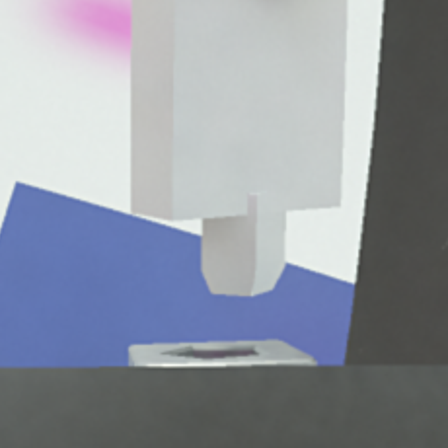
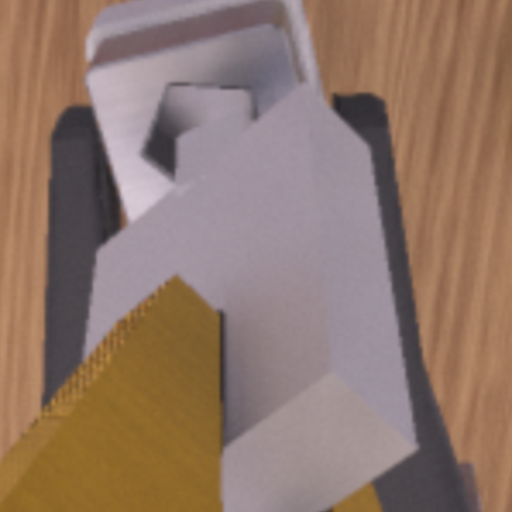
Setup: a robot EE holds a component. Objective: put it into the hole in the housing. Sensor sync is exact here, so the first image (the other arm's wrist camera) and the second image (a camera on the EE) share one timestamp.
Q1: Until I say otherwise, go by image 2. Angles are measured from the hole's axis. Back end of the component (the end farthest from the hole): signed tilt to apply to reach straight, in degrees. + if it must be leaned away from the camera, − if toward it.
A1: -8.6°
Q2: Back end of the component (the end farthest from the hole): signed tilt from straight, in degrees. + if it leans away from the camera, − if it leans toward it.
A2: 8.6°
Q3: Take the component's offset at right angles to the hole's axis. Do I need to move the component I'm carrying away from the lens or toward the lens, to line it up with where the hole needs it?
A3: I need to move it away from the lens.
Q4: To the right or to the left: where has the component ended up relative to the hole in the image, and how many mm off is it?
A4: To the right, 2.9 mm
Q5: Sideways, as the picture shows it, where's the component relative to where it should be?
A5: Too far right
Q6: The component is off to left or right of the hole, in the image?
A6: Right
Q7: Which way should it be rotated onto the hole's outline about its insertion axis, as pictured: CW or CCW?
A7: CW
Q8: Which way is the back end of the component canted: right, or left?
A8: It's canted right.
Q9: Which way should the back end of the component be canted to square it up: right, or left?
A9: It should be canted left.
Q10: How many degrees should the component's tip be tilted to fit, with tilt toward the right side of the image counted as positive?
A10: 3.2°
